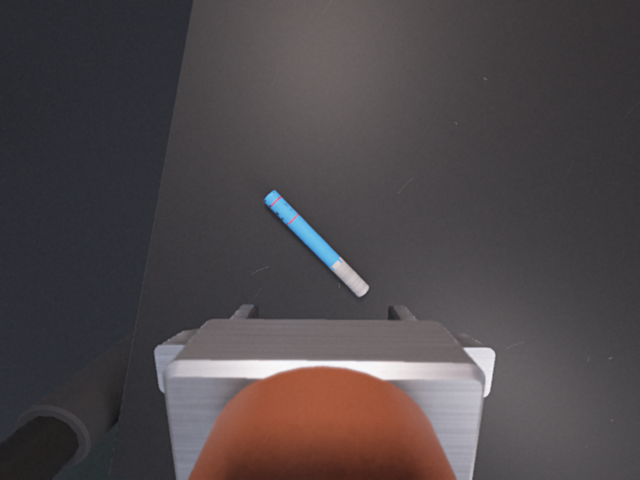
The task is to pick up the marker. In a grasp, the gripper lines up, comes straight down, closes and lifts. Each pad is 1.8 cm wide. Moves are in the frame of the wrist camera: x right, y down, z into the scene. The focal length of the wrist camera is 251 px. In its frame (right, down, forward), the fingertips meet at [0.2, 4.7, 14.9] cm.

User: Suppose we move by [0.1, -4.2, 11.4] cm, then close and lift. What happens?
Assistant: It's held firmly, and lifts cleanly.

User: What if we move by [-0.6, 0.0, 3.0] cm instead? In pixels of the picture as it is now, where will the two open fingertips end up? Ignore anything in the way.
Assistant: [261, 305] and [368, 306]

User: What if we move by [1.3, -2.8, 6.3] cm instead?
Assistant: [293, 261] and [383, 262]

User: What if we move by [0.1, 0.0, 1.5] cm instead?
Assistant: [266, 311] and [383, 312]

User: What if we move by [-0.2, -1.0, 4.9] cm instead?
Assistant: [272, 286] and [368, 286]
